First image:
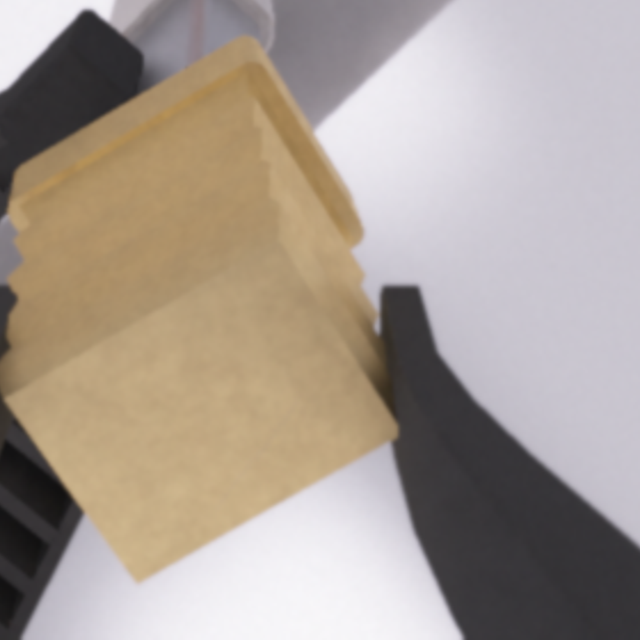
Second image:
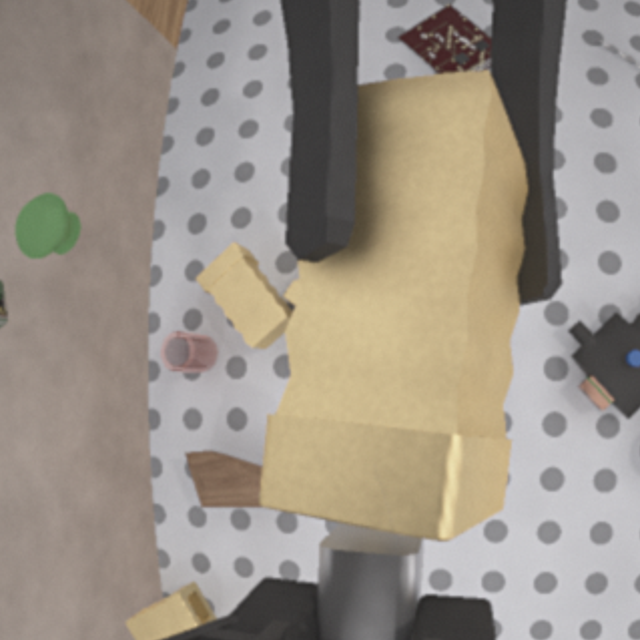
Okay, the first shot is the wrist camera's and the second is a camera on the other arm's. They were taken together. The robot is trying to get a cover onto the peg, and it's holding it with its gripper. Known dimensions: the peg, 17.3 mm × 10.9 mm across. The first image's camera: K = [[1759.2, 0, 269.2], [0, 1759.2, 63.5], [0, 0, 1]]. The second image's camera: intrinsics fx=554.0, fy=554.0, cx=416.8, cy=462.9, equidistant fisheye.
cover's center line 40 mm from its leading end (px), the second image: (433, 179)
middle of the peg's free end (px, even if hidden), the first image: (177, 153)
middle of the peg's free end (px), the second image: (377, 534)
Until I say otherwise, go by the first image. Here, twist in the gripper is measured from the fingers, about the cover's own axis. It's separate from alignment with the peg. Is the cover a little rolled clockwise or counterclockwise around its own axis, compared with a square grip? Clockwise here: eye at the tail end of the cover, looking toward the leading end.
counterclockwise
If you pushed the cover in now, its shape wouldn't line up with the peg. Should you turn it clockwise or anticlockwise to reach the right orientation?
Turn it anticlockwise.
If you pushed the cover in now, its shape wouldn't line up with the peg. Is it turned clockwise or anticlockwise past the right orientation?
It's turned clockwise past it.
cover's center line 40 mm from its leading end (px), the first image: (201, 368)
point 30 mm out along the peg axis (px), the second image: (394, 281)
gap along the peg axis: 3 mm
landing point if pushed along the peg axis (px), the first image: (185, 176)
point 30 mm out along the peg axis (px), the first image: (169, 268)
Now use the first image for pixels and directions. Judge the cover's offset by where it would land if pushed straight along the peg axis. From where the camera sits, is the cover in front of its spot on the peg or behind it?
behind
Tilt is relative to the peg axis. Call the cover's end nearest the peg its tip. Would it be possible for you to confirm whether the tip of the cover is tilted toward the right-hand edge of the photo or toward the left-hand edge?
It is tilted toward the left-hand edge.
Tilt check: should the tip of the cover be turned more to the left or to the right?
right
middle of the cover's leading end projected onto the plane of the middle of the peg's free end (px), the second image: (394, 538)
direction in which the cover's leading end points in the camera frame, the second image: [-0.11, 0.99, 0.07]
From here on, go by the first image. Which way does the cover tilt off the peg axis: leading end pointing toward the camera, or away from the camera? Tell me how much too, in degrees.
0 degrees
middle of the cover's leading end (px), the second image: (396, 509)
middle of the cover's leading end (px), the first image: (184, 187)
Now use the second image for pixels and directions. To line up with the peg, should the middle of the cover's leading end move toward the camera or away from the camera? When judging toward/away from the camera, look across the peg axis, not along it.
away
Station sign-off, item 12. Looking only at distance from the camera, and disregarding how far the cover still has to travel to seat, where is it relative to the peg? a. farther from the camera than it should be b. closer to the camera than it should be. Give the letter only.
b
